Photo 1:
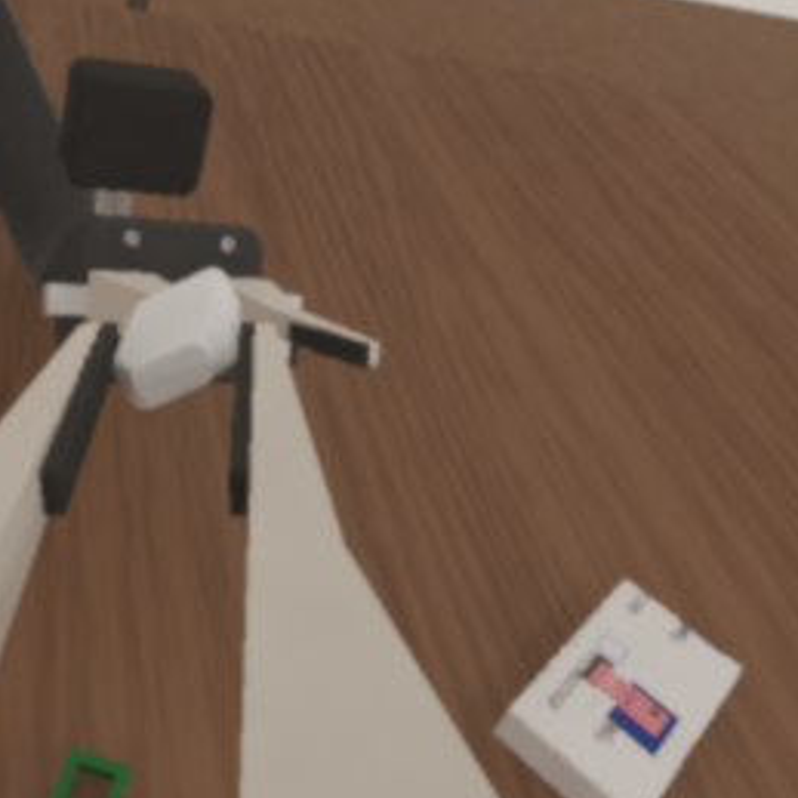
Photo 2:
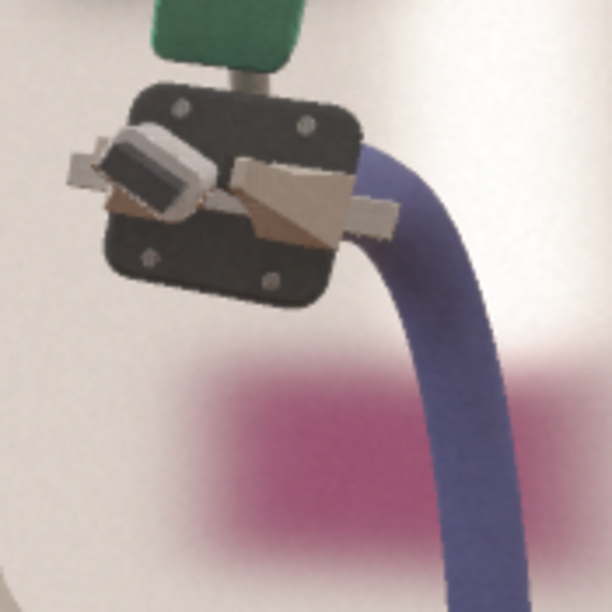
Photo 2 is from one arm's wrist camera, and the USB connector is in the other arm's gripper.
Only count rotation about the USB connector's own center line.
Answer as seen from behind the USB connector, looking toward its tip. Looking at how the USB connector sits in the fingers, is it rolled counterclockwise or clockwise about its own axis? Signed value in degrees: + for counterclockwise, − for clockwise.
26

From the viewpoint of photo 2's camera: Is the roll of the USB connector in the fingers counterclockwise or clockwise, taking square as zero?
Clockwise

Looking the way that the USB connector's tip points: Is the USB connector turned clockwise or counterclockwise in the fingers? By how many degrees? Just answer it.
26 degrees counterclockwise

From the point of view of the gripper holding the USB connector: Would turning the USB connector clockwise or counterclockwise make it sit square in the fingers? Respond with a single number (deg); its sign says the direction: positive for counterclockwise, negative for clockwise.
-26

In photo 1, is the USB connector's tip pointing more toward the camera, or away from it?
Away
